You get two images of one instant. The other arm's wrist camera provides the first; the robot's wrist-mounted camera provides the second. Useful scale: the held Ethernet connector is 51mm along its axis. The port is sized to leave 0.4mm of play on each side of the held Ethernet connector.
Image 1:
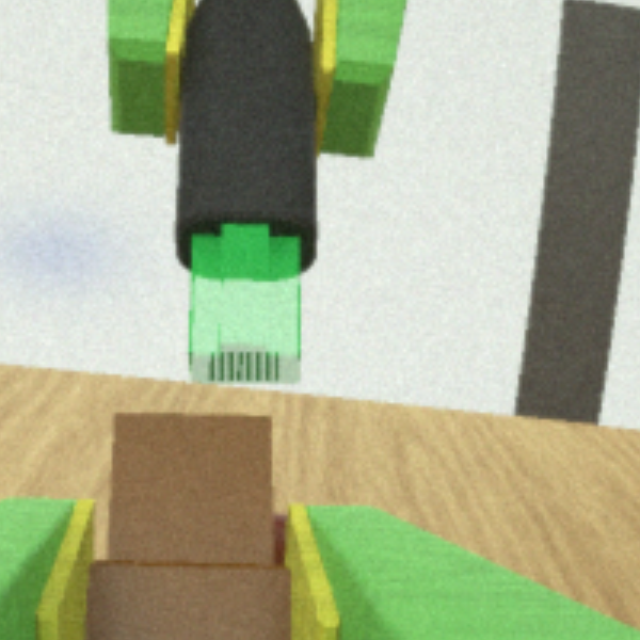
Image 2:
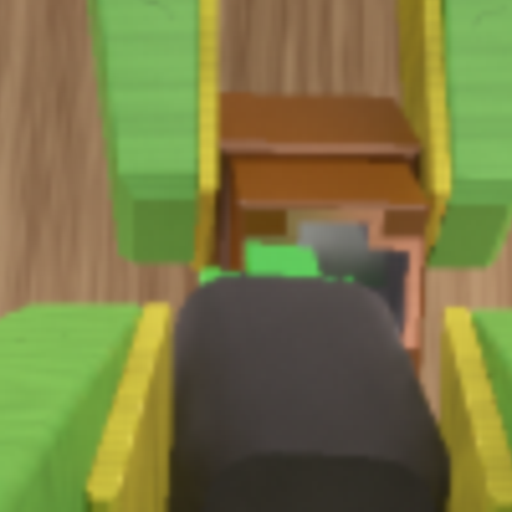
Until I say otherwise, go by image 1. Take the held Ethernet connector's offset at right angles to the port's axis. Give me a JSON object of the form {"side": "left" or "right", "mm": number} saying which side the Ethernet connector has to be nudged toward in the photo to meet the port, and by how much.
{"side": "left", "mm": 5}

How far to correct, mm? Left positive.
5 mm

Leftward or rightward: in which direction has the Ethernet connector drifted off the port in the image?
Rightward

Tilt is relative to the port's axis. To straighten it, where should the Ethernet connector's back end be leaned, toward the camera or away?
It should be leaned away from the camera.

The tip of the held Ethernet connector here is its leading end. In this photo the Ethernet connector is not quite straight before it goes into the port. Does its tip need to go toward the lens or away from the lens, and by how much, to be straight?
Toward the lens, 2°
